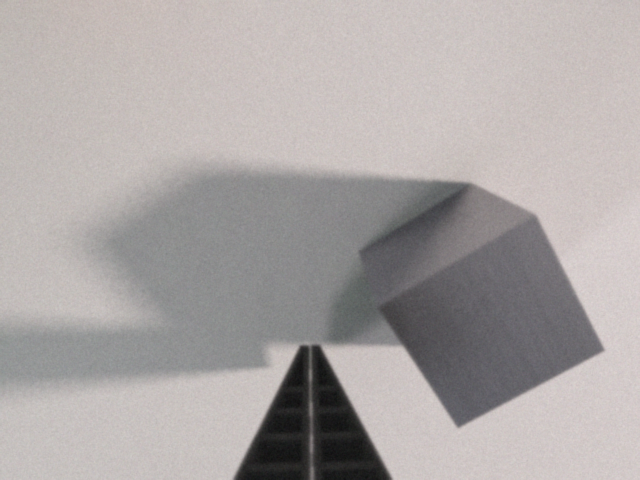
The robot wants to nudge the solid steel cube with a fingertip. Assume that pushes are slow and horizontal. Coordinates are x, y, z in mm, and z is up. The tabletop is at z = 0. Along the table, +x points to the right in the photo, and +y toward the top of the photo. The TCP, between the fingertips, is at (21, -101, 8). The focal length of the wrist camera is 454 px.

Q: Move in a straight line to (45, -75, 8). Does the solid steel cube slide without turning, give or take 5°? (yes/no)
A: no

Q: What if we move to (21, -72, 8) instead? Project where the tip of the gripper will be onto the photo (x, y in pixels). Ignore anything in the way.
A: (309, 271)

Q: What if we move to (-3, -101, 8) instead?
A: (229, 364)
